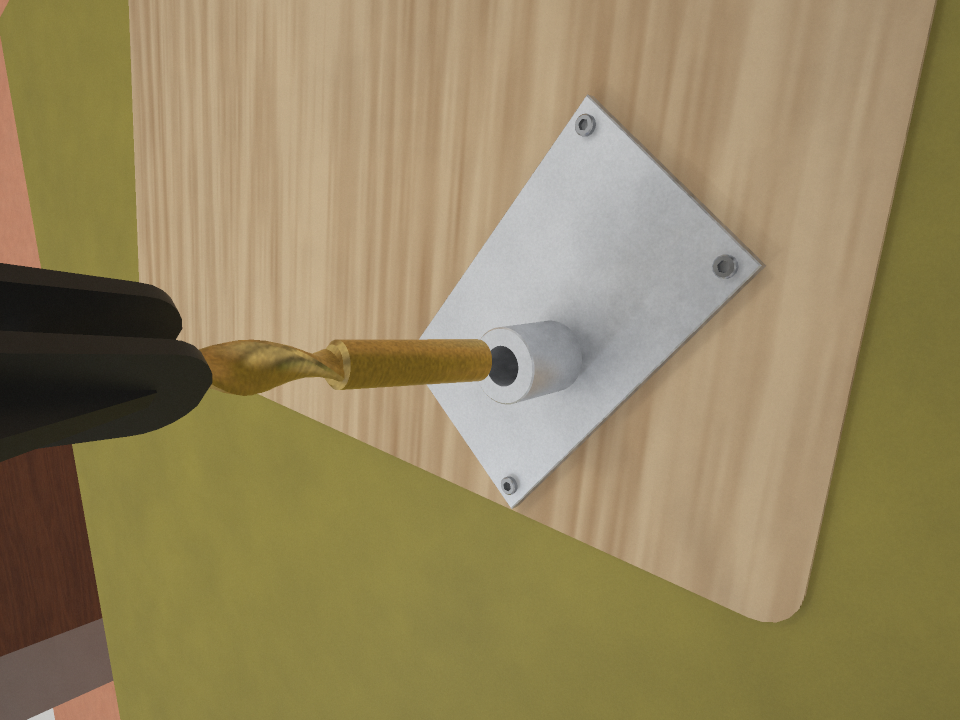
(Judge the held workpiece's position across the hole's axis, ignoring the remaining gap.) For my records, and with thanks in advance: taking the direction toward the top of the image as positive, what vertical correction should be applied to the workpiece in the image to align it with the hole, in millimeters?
-2.3 mm
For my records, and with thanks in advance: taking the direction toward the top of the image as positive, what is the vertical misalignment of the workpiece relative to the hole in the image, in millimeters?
+2.3 mm
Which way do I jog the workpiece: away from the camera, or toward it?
away
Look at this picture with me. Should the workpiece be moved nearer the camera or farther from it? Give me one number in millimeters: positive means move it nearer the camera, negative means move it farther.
-15.3 mm
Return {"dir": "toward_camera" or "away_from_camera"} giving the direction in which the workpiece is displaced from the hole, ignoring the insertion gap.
{"dir": "toward_camera"}
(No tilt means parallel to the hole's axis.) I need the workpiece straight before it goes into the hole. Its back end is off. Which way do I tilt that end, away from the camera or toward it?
Toward the camera.
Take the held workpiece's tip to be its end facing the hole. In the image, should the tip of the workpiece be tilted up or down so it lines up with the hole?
up
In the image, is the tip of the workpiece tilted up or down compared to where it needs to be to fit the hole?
down
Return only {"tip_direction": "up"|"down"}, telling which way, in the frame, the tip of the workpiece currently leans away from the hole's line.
{"tip_direction": "down"}
